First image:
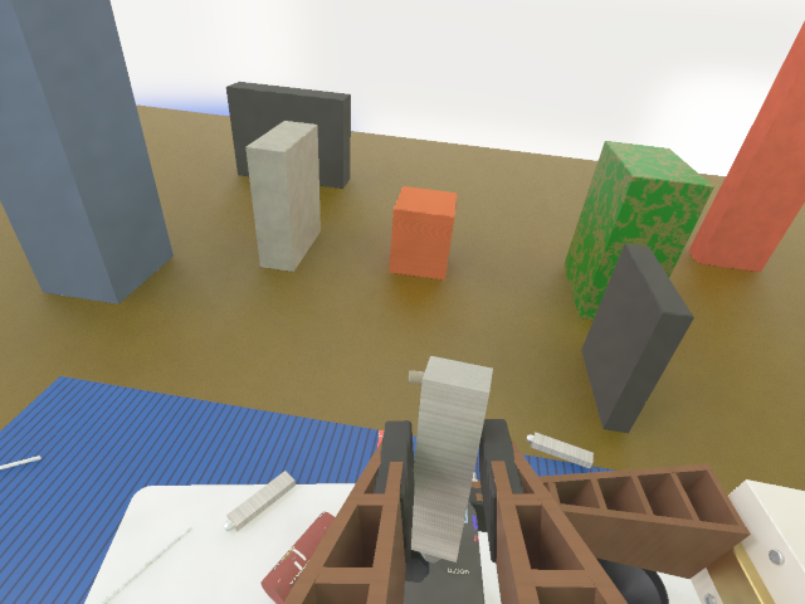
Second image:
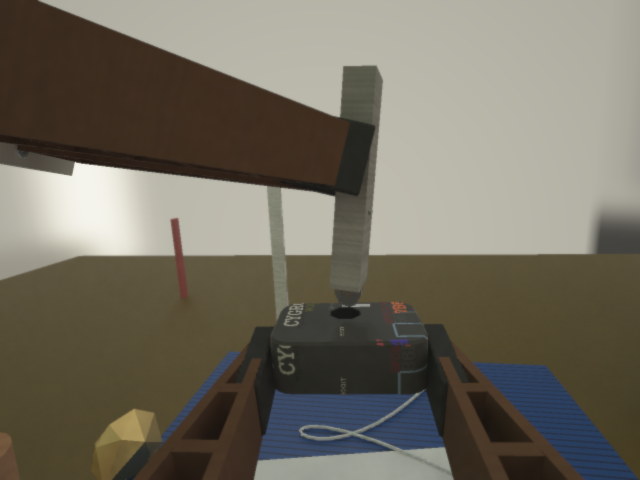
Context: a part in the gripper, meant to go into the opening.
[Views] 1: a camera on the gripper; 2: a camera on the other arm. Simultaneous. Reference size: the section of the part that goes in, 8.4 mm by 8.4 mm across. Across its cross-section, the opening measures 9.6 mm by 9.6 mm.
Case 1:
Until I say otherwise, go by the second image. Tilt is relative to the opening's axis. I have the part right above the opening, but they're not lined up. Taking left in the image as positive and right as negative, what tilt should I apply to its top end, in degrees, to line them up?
6°
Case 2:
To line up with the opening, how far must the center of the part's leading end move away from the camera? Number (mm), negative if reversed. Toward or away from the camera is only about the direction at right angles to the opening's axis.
4.9
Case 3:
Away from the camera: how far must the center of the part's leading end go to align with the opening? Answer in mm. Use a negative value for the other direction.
4.9
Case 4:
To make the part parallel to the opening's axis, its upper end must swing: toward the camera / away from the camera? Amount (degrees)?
Toward, 1°
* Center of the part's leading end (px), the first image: (431, 553)
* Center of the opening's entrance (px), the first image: (413, 563)
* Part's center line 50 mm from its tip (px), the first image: (449, 432)
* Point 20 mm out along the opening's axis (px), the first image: (420, 529)
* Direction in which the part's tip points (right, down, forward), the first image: [-0.05, 0.87, 0.50]
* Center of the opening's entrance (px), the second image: (345, 312)
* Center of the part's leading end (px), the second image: (347, 303)
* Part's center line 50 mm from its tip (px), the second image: (359, 140)
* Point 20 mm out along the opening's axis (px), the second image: (343, 254)
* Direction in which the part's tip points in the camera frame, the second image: [-0.05, 0.98, 0.18]
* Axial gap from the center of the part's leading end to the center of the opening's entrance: 5.3 mm
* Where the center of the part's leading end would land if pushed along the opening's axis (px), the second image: (348, 318)
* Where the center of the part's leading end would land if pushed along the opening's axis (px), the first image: (429, 562)
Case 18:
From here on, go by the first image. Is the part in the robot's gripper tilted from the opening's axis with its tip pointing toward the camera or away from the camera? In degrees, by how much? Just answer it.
Toward, 5°
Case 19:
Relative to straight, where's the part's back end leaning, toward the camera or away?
It's leaning away from the camera.
